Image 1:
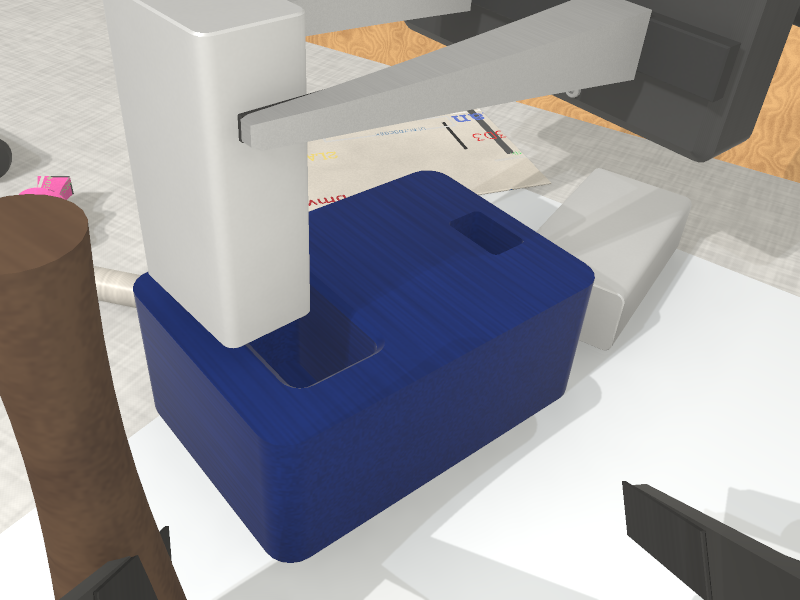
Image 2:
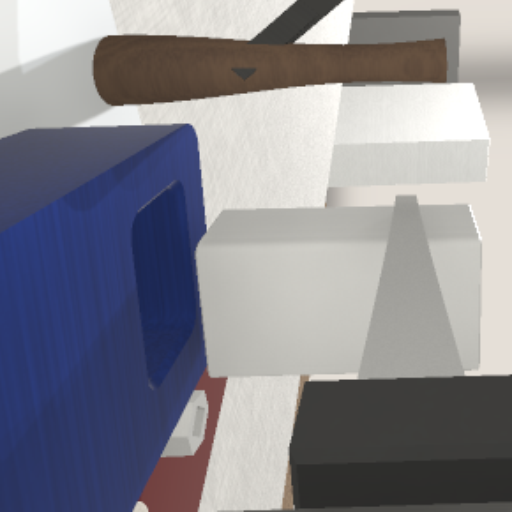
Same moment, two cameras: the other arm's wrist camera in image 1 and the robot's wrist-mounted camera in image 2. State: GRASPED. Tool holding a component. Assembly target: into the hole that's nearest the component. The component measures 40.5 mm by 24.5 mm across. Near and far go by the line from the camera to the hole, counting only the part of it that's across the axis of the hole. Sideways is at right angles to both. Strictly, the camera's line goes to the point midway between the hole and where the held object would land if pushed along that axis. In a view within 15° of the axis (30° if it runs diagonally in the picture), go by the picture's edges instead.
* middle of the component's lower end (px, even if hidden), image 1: x=227, y=291
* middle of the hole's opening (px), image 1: x=293, y=318
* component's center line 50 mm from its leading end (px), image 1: x=210, y=107
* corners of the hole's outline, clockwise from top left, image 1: x=207, y=295, x=290, y=261, x=383, y=343, x=296, y=387
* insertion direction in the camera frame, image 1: [-0.06, 0.78, 0.63]
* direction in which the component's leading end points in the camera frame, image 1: [-0.05, 0.79, 0.62]
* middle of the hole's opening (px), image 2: x=168, y=278
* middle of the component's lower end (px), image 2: x=216, y=289
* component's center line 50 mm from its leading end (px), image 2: x=390, y=285
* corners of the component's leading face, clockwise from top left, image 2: x=224, y=208, x=235, y=323, x=208, y=380, x=194, y=248
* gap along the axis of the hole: 7.6 mm
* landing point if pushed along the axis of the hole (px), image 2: x=190, y=290
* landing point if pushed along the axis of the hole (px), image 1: x=230, y=314
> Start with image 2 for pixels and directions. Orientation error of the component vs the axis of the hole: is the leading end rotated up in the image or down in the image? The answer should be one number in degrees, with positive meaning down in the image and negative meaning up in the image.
-1
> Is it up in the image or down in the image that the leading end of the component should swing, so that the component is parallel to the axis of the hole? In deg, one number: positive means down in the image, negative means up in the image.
+1
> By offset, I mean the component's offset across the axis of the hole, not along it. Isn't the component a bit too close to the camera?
No
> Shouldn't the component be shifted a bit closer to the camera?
Yes
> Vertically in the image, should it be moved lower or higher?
Higher
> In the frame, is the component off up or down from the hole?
down
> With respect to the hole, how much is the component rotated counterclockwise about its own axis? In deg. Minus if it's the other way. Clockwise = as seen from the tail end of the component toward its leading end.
+3
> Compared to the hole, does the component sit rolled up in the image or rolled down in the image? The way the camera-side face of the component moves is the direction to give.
down
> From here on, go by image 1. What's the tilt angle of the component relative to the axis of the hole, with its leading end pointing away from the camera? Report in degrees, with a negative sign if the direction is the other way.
-1
